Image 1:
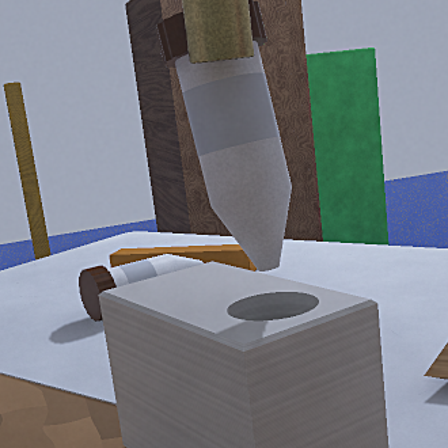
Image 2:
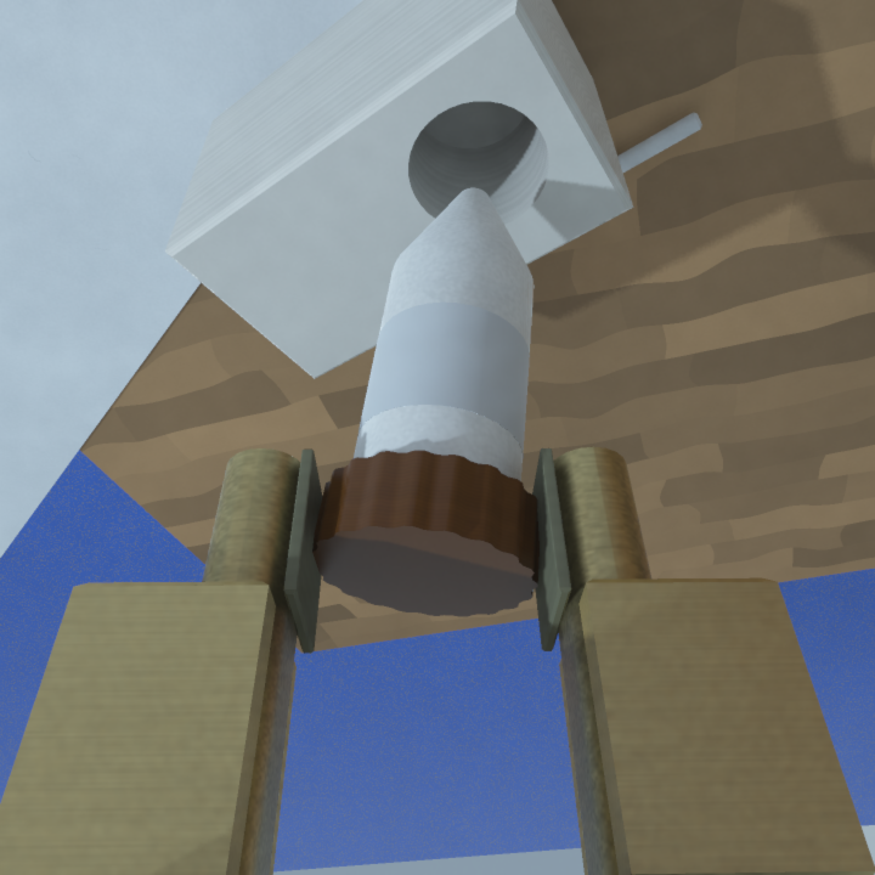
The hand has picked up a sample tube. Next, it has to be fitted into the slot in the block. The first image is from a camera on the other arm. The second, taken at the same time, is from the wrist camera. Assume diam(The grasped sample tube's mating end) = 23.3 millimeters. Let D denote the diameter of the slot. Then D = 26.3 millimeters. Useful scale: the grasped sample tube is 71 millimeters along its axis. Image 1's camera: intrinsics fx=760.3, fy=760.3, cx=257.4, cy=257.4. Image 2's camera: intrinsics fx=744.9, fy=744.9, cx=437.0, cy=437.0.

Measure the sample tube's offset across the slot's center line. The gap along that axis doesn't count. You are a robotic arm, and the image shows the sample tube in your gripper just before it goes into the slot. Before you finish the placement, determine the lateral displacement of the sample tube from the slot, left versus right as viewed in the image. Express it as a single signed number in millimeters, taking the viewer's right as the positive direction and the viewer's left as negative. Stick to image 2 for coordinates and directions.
-1.3 mm

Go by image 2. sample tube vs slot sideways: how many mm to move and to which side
1.3 mm, right

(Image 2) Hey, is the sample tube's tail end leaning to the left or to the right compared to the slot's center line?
left

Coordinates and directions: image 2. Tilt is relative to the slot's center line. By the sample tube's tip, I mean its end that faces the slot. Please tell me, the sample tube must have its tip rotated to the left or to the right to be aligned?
To the left.

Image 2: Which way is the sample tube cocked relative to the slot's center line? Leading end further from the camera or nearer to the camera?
nearer

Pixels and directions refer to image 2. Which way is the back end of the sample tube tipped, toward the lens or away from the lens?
Away from the lens

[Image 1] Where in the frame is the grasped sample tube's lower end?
(269,269)

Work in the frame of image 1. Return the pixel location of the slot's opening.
(272,305)

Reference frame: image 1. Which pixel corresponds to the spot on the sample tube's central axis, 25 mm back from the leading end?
(247,182)

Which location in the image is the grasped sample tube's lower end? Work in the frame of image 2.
(473,201)

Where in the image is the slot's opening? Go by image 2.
(478,170)

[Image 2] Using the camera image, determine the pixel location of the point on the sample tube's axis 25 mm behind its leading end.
(459,305)

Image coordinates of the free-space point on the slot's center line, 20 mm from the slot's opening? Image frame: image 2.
(484,233)

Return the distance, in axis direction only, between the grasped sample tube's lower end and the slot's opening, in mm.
10.4 mm

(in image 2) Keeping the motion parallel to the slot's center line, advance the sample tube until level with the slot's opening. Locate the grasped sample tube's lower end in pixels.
(471,169)

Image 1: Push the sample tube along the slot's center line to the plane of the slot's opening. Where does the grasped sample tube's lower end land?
(273,304)

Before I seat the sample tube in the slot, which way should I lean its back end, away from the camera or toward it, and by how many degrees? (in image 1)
Toward the camera, by 7 degrees.

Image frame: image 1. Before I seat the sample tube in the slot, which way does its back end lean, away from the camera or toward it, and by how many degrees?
Away from the camera, by 7 degrees.
